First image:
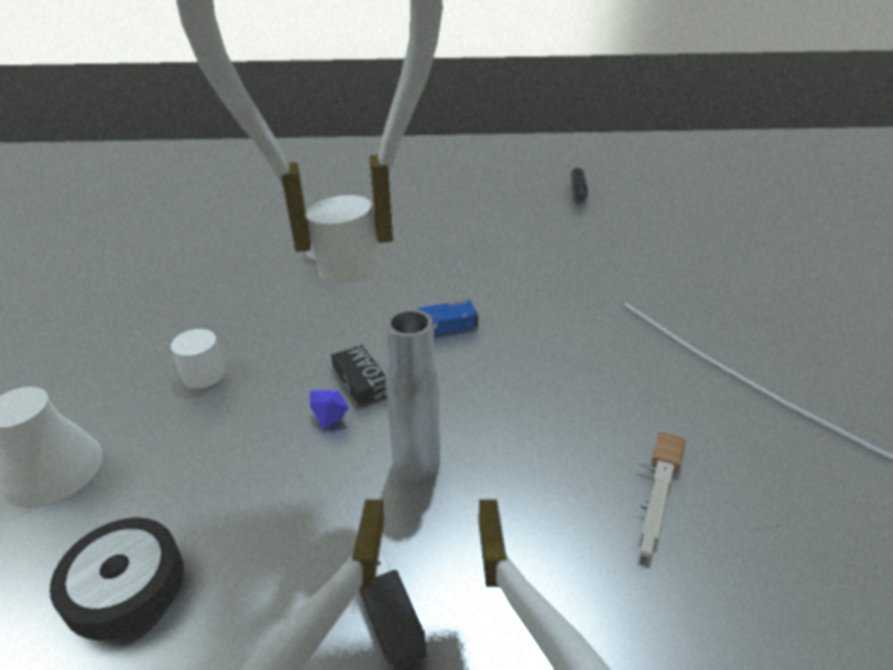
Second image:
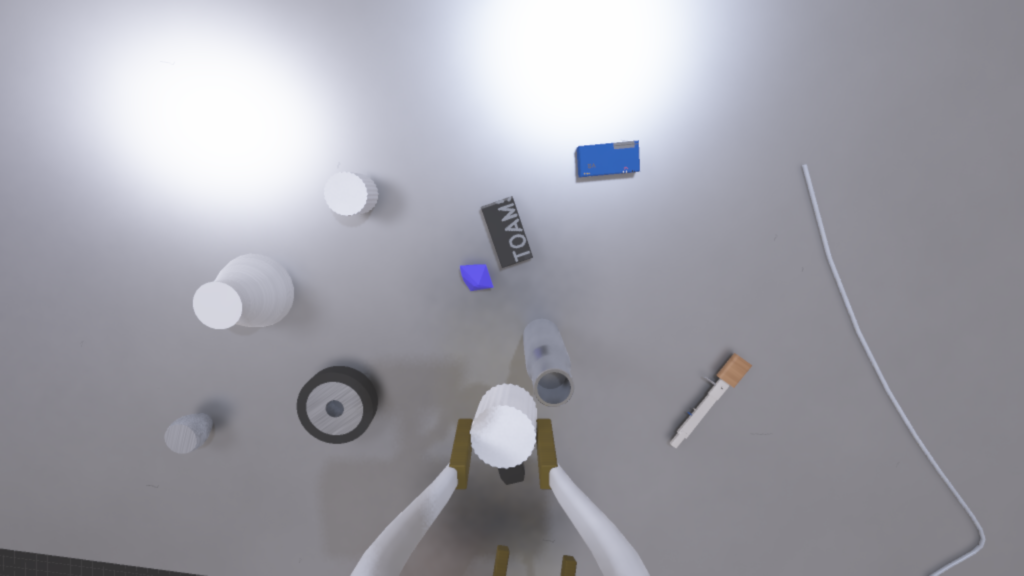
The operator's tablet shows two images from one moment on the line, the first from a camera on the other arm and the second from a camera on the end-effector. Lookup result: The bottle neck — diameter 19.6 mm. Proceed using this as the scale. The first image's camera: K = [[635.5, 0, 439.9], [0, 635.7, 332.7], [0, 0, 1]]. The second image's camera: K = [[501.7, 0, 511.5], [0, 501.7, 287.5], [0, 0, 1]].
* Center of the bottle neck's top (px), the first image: [409, 322]
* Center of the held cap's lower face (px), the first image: [350, 267]
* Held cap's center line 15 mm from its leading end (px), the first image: [343, 232]
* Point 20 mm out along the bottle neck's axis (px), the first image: [407, 282]
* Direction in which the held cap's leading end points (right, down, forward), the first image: [0.09, 0.81, 0.58]
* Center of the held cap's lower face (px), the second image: [507, 411]
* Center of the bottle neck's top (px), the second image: [554, 388]
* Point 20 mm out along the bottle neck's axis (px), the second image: [558, 405]
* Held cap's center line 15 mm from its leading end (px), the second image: [504, 426]
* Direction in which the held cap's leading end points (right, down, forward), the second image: [0.06, -0.13, 0.99]
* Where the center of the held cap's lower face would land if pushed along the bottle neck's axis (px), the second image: [507, 386]
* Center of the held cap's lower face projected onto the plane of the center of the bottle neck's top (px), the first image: [356, 326]
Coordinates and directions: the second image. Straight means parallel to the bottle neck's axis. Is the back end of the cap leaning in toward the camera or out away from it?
toward
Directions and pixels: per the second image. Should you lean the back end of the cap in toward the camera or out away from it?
away
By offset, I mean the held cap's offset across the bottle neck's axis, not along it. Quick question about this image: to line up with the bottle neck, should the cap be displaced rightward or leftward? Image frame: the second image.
It should be displaced rightward.
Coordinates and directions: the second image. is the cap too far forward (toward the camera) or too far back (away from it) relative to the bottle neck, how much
too far forward, 3.9 mm
